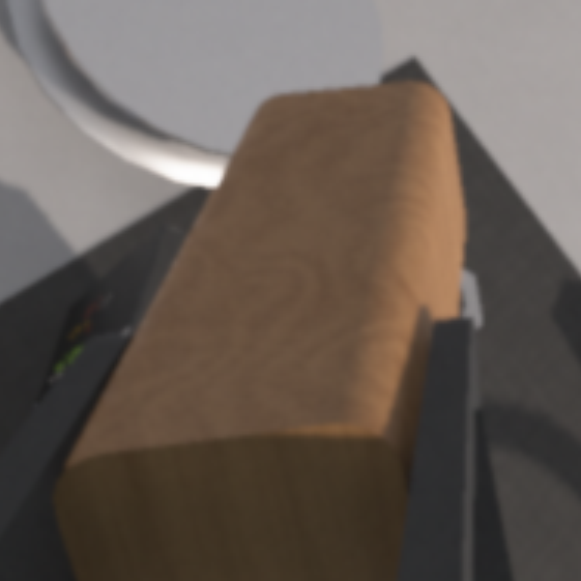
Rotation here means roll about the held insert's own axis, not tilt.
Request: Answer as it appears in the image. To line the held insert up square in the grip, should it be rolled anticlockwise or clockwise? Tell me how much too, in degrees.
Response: 5 degrees clockwise
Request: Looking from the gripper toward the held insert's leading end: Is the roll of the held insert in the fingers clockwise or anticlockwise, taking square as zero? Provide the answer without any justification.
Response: anticlockwise
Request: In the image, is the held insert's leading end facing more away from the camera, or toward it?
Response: away
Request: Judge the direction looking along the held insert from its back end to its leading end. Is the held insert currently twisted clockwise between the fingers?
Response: no
